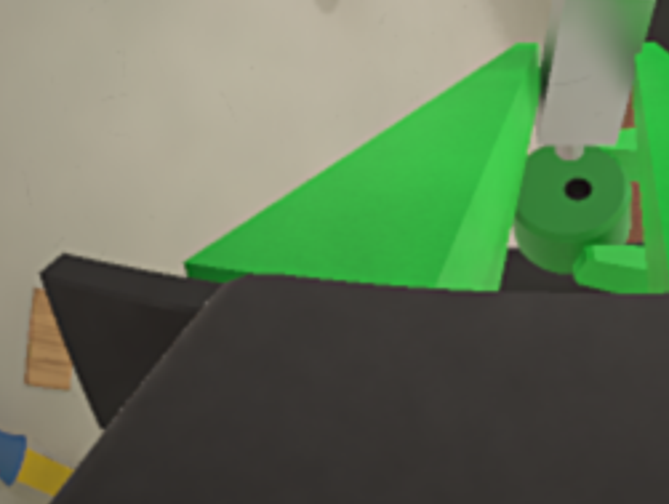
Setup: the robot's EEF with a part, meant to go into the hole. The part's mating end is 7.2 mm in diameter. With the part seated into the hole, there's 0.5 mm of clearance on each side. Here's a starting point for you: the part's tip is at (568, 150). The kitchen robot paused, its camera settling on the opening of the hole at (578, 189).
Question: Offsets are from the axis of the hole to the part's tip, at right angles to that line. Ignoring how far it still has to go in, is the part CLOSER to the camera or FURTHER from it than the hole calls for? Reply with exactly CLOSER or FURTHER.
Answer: CLOSER
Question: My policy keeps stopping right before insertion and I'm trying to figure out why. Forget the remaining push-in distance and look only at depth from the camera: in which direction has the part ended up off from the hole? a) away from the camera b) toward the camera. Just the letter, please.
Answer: b
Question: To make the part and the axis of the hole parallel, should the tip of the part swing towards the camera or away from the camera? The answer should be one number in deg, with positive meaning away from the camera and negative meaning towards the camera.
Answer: 6
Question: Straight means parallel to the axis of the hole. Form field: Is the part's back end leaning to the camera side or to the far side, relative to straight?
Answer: The back end leans 6° to the far side.
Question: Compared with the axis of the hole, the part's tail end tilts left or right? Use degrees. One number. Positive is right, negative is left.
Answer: 11
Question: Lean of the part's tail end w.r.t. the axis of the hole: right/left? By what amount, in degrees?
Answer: 11 degrees right
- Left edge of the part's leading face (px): (554, 149)
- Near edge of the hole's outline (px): (578, 200)
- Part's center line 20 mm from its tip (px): (581, 94)
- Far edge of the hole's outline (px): (577, 177)
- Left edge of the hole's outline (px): (564, 189)
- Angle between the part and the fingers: 68 degrees
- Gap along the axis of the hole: 0.029 m
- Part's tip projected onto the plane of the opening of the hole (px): (572, 211)
